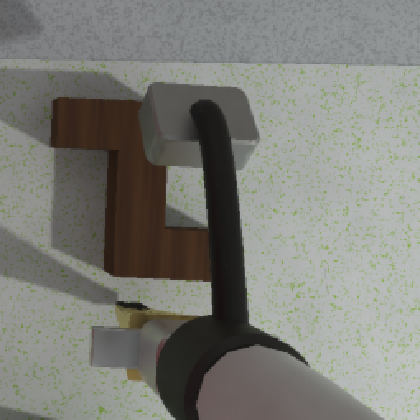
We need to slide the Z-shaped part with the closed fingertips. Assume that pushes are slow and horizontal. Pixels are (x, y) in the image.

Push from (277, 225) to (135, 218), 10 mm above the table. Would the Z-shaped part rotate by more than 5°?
Yes
